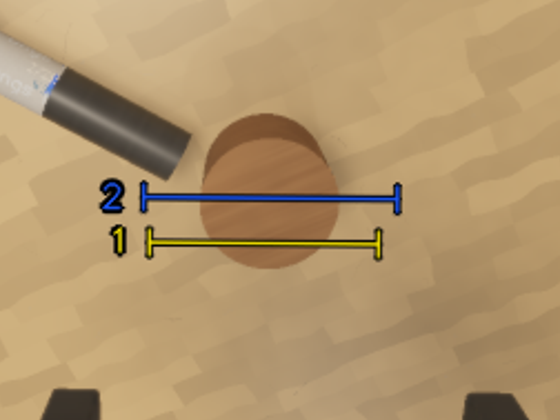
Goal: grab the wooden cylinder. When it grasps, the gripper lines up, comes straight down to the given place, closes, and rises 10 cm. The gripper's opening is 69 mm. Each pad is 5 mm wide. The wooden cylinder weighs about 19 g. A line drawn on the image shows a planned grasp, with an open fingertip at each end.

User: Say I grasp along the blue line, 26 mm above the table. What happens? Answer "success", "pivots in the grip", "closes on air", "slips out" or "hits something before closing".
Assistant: success
